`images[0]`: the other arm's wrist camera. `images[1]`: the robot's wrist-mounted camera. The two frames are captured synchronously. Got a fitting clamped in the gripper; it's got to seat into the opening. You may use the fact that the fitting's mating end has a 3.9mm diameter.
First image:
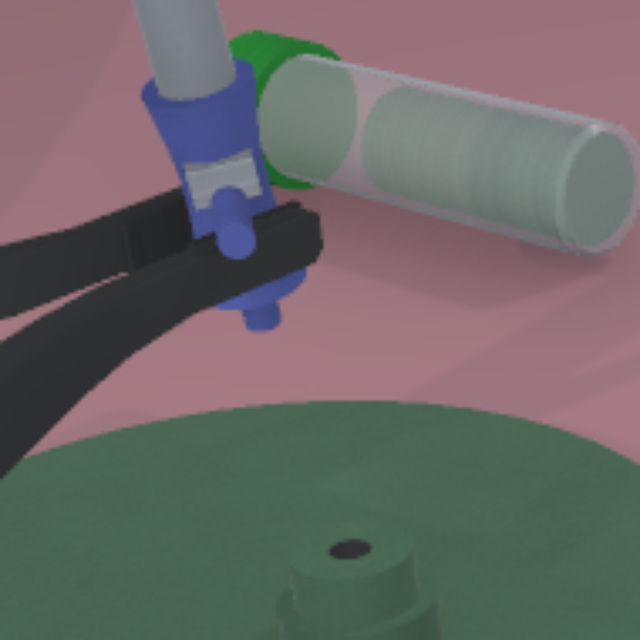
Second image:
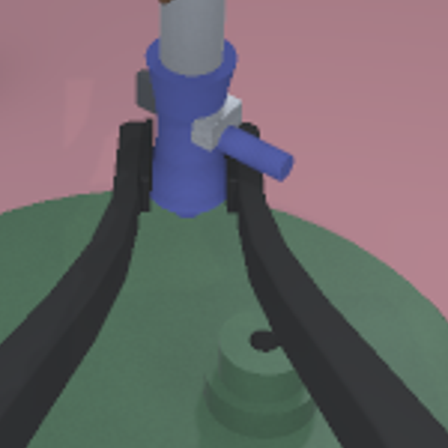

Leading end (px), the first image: (264, 323)
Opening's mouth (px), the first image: (350, 549)
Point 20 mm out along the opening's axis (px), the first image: (325, 378)
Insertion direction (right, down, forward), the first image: [0.07, 0.82, 0.56]
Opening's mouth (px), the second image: (264, 340)
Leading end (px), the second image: (187, 209)
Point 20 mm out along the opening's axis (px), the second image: (271, 235)
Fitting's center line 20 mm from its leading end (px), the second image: (190, 99)
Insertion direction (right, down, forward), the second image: [-0.01, 0.87, 0.49]
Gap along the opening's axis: 0.022 m
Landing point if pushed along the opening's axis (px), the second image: (184, 327)
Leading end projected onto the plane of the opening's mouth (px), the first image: (294, 512)
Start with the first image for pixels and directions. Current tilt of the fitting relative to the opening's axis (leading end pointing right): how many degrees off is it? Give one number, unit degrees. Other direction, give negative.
6
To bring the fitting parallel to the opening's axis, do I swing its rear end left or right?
Right
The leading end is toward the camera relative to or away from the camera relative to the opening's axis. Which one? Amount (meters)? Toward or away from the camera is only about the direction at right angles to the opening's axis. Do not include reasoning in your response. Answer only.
Away, 0.011 m
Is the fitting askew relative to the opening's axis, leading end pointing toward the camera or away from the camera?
Away
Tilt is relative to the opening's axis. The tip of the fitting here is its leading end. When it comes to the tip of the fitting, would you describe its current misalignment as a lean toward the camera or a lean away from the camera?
Away
